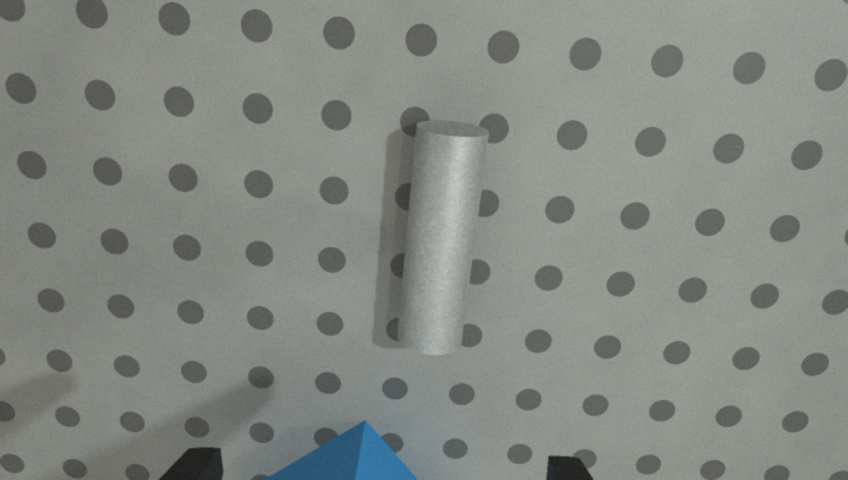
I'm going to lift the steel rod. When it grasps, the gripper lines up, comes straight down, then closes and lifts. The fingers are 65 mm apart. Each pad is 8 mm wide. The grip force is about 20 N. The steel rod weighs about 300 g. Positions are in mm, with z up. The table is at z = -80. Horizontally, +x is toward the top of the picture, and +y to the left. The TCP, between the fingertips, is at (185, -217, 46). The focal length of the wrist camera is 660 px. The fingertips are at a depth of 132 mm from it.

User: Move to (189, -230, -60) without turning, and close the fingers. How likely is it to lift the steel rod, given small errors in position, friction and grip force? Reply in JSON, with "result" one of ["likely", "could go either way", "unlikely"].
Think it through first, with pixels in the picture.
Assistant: Open fingertips: (352, 245) and (539, 249)
Their height above the table: 20 mm
Way in: clear.
The fingers overlap it by 4 mm from their tips.
They meet a corner or a slope.
That's too steep for friction to hold.
Answer: {"result": "unlikely"}

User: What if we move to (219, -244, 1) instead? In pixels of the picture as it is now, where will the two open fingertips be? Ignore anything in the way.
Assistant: (373, 224) and (640, 229)
